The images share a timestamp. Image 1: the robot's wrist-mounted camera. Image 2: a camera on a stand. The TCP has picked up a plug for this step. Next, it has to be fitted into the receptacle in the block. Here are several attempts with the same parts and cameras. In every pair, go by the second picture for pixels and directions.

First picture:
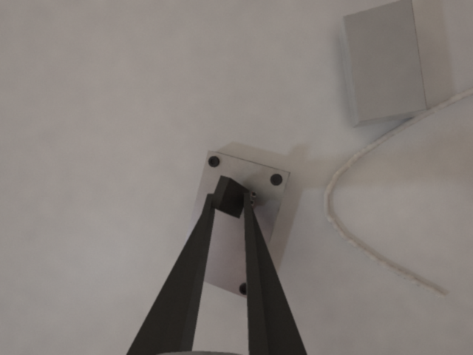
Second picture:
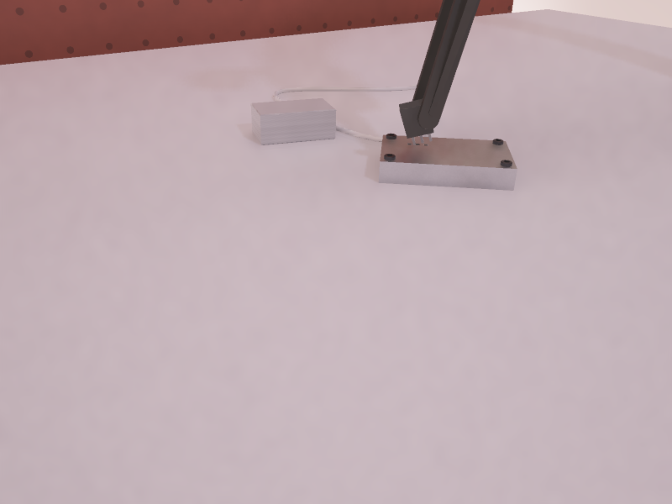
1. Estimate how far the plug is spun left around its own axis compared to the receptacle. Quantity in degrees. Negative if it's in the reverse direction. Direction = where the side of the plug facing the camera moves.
-1

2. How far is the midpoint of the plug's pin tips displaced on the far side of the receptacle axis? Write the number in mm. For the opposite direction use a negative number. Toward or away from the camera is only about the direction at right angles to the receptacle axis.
-1.6

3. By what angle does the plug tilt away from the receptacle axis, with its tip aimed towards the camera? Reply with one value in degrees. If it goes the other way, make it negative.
-22

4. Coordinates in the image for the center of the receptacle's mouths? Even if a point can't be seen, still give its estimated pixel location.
(417, 144)

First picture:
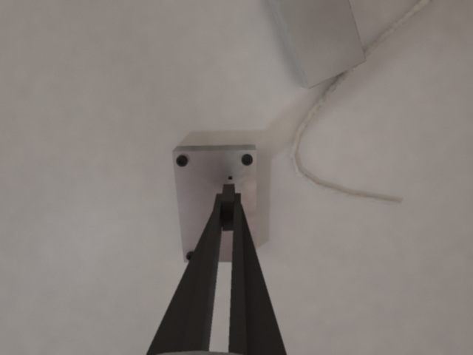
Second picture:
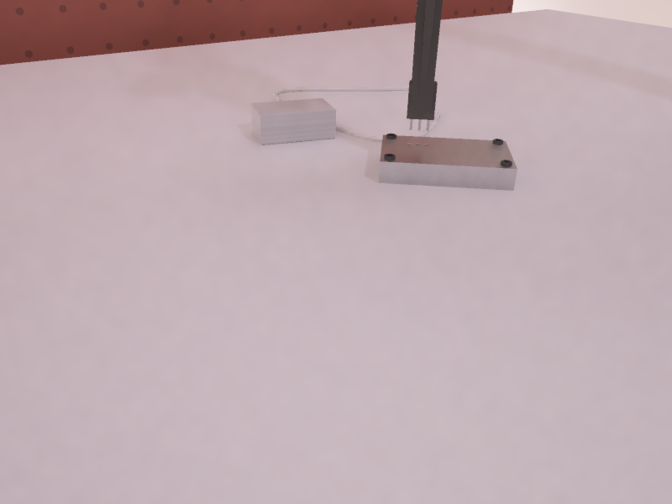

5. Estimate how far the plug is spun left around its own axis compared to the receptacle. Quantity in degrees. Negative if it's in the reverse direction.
0

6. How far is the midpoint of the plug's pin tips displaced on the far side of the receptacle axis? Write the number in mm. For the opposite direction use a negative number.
0.0

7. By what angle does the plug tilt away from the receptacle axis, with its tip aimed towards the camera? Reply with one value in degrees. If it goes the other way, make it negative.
0

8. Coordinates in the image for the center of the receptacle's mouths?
(417, 144)

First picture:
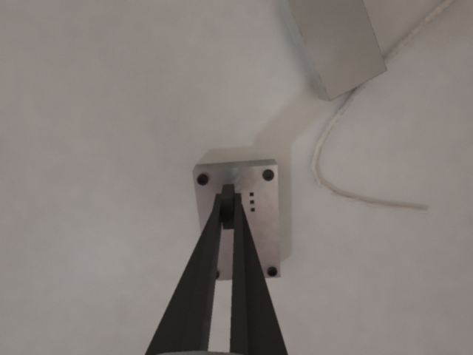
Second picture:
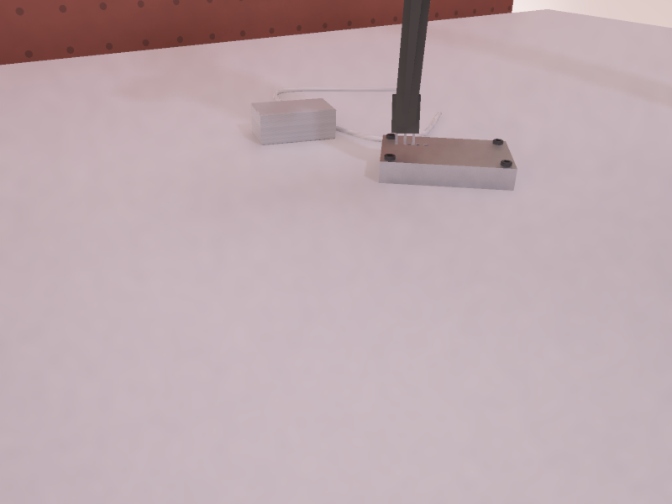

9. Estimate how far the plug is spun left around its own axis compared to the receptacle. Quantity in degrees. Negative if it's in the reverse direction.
0

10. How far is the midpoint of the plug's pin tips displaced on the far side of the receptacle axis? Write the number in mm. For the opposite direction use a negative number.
-12.5

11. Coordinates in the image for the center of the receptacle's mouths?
(417, 144)

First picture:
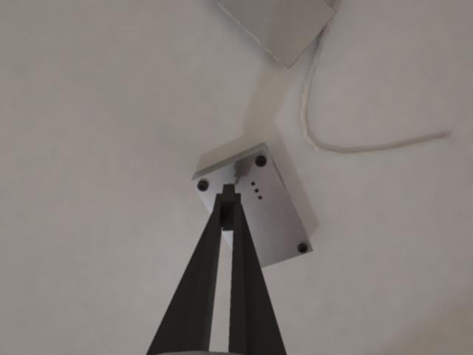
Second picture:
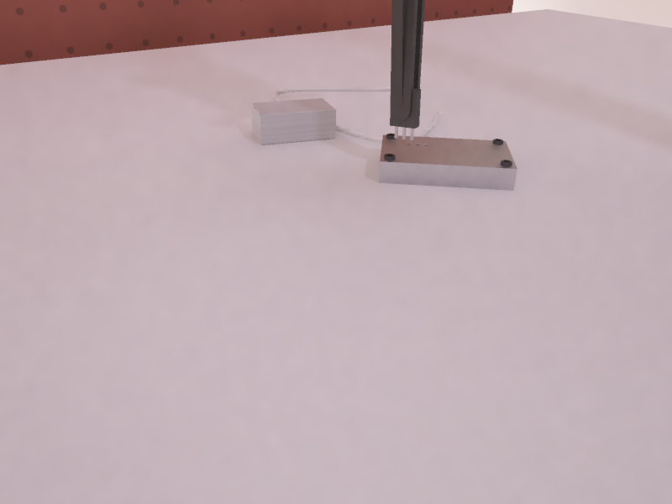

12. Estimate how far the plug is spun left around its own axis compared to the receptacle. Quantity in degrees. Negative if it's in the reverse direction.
25

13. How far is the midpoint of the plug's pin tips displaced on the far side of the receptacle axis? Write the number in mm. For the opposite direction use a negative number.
-12.9

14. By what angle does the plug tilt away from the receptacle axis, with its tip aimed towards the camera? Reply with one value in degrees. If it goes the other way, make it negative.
4

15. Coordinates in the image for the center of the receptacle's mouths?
(417, 144)

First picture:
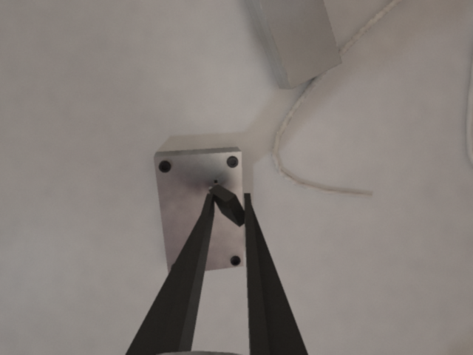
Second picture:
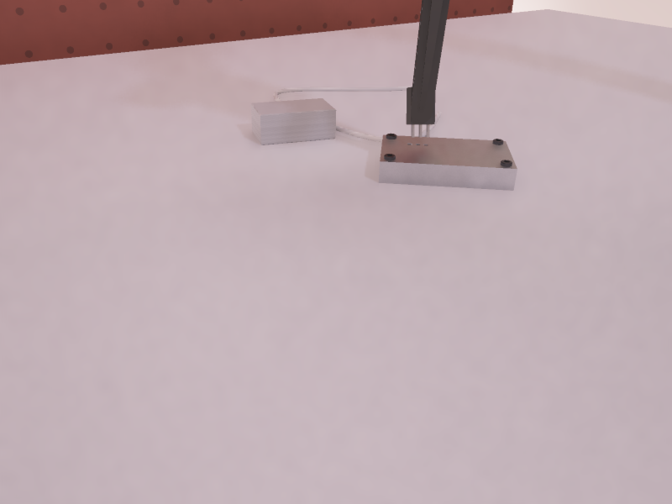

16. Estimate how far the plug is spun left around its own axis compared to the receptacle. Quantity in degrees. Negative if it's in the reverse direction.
-25

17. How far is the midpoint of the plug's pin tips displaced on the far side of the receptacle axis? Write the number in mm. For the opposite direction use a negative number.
-1.8

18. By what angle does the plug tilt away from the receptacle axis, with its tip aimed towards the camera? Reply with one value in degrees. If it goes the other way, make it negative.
17

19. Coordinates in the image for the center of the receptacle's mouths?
(417, 144)

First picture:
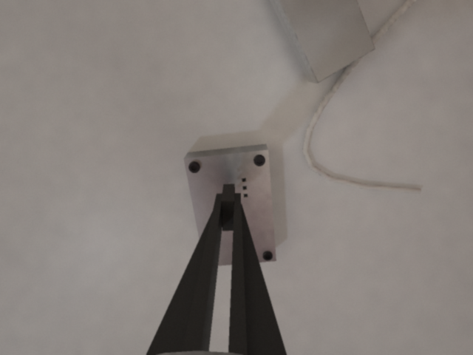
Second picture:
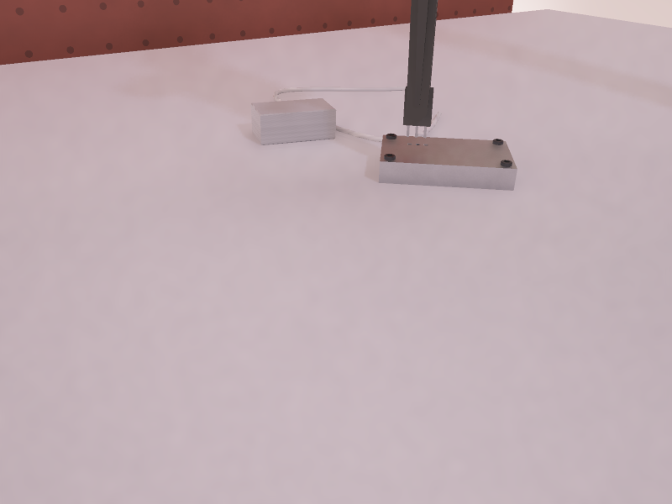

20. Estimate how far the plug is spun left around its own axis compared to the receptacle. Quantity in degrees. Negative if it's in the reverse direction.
5

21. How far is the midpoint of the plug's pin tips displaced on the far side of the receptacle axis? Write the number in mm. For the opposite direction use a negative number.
-8.5

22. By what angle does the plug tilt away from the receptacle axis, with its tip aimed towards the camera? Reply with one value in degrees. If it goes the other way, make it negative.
0

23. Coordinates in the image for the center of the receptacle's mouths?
(417, 144)
